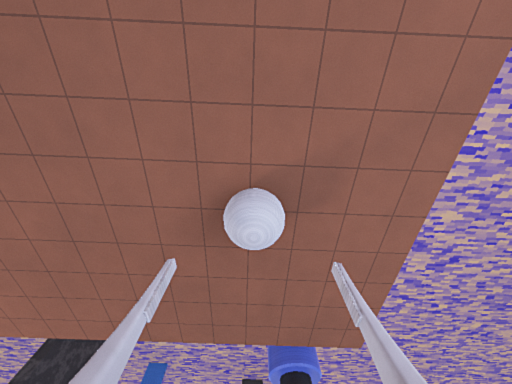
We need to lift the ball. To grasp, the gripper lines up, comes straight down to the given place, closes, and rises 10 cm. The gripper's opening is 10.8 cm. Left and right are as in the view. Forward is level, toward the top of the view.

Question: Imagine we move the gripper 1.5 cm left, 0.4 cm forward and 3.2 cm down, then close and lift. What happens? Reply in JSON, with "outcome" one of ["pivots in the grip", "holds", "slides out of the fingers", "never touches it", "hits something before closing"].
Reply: {"outcome": "slides out of the fingers"}

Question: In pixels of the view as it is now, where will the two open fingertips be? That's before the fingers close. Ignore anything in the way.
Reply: (172, 230) and (302, 233)
